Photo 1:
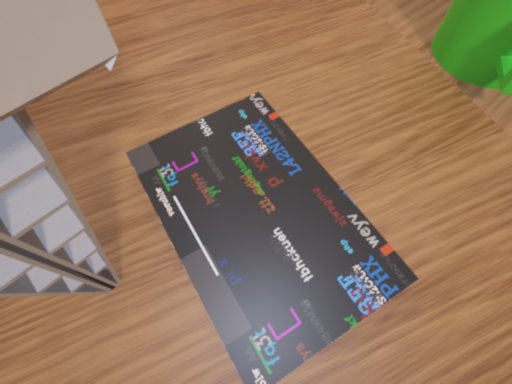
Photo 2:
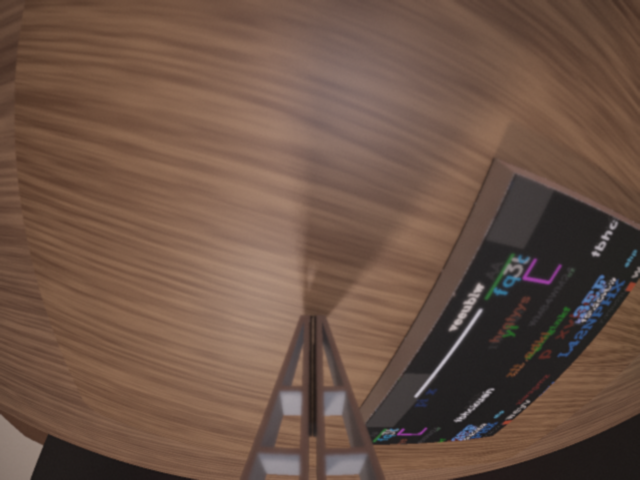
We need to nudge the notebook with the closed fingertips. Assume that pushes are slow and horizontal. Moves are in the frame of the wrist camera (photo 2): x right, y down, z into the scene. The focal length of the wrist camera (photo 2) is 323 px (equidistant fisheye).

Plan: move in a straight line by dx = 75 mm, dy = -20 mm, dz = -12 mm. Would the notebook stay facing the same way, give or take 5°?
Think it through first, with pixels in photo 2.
The push goes from [313, 324] to [539, 262].
In photo 2, it goes mostly right.
The center of mass is at [501, 357]. Projected to the push's height, it's at [500, 353].
The push's line passes above the center of mass.
Pushing right, above the center of mass, turns it clockwise.
Answer: No

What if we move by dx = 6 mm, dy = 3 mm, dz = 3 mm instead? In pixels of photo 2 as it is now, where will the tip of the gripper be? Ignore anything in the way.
[331, 331]

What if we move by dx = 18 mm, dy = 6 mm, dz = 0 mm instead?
[367, 340]
